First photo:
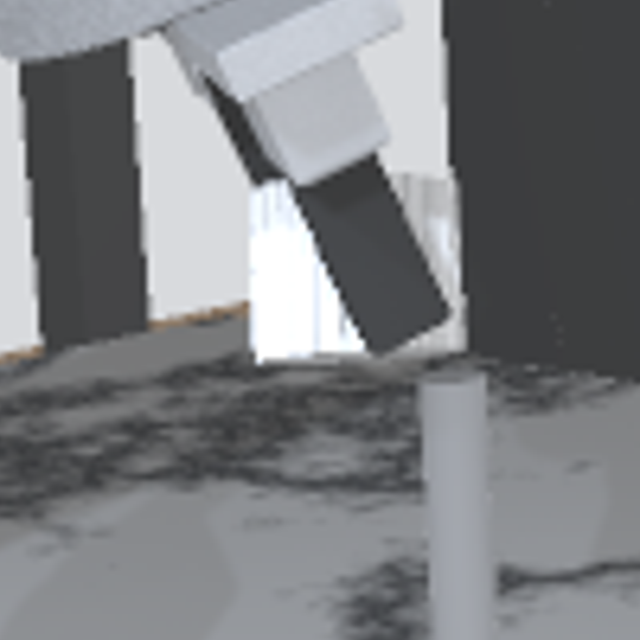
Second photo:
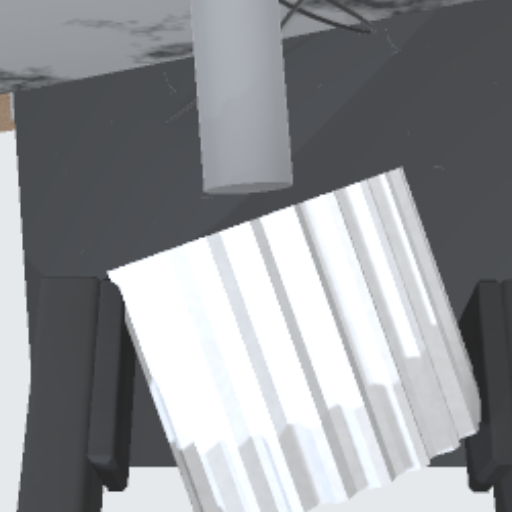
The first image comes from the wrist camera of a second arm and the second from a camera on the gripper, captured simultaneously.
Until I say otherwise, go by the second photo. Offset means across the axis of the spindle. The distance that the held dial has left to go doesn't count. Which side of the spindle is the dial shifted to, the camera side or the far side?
The camera side, 12 mm.
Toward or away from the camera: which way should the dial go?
Away from the camera
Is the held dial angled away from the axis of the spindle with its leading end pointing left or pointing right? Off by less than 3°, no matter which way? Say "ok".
left
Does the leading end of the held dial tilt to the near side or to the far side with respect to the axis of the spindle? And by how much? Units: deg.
4° to the near side
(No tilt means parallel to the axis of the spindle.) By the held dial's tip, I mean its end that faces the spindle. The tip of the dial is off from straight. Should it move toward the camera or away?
away
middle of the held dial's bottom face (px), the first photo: [361, 356]
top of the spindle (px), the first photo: [452, 376]
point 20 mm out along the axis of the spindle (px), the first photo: [444, 229]
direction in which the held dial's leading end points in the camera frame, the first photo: [0.07, 0.99, -0.13]
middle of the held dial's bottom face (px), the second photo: [254, 219]
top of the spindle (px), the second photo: [248, 188]
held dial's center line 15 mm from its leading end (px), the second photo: [311, 379]
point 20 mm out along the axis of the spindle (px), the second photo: [264, 389]
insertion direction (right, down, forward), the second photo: [-0.08, -1.00, 0.05]
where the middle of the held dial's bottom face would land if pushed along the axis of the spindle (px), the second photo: [251, 173]
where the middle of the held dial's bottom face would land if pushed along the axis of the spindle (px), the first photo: [363, 386]
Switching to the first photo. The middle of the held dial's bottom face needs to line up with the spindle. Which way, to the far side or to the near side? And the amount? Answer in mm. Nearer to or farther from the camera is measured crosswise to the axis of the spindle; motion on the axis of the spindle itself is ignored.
3 mm to the far side
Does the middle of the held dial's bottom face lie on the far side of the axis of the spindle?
no
